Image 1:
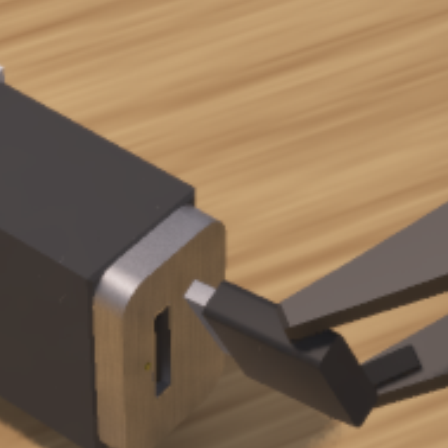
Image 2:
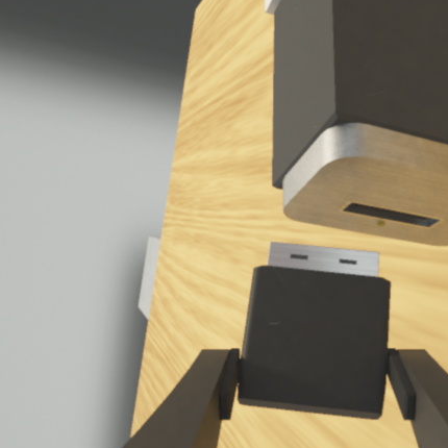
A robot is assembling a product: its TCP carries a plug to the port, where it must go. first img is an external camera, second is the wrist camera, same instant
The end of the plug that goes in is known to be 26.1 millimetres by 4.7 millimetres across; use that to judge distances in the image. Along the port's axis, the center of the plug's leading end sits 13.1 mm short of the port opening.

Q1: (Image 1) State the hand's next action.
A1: Swing the plug's rear end 4.0 degrees down in the image and 5.5 degrees farther from the camera, pivoting on its leading end. Twist it 23.2 degrees clockwise, as seen from its rear end. Move the plug 12.1 mm down in the image and 16.0 mm farther from the camera. Then push it straight in.
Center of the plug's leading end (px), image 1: (208, 316)
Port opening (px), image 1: (162, 352)
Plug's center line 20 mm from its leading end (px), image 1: (281, 350)
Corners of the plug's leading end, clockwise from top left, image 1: (194, 278), (233, 334), (221, 351), (182, 296)
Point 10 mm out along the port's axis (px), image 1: (196, 372)
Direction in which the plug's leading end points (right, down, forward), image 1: [-0.79, -0.36, 0.50]
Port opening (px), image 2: (392, 215)
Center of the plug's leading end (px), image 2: (324, 250)
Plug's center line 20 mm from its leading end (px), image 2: (316, 329)
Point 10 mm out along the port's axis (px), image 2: (394, 250)
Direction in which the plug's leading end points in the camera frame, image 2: [0.11, -0.92, 0.38]
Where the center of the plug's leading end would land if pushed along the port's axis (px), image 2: (323, 201)
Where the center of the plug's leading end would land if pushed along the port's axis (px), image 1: (162, 289)
